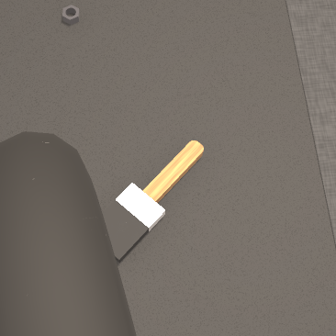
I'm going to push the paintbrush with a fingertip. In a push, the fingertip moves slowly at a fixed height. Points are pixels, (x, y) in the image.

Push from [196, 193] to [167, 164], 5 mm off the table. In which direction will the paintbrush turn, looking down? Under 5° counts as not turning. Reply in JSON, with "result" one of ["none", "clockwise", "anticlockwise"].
{"result": "anticlockwise"}
